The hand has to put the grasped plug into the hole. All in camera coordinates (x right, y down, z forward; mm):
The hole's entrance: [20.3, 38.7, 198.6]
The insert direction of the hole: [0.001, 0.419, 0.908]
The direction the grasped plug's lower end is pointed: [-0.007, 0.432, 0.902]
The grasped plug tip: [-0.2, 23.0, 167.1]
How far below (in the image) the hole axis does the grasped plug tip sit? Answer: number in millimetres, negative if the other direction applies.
-1.1
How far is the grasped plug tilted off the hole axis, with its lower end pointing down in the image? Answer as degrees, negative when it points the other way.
+1
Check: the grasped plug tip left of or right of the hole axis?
left
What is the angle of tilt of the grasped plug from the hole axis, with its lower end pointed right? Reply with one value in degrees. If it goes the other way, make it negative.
0
